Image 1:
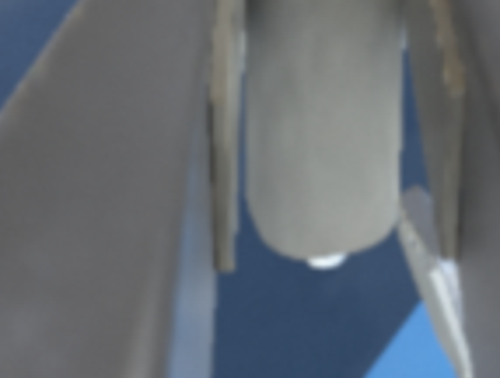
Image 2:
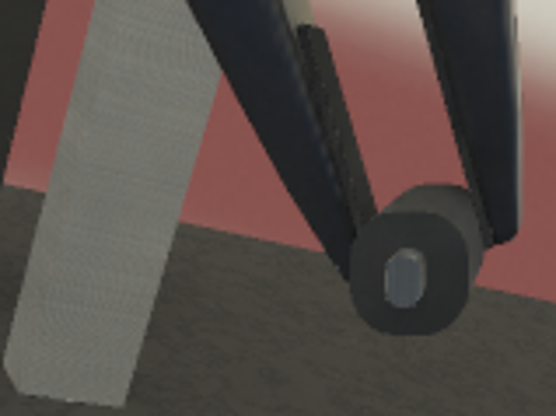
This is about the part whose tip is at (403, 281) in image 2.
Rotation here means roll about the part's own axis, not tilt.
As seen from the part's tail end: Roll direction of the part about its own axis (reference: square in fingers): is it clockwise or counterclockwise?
counterclockwise
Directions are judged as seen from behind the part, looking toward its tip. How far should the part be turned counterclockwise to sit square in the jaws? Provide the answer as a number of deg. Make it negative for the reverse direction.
-17
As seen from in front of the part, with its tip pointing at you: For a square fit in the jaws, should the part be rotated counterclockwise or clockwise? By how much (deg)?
counterclockwise, 17°
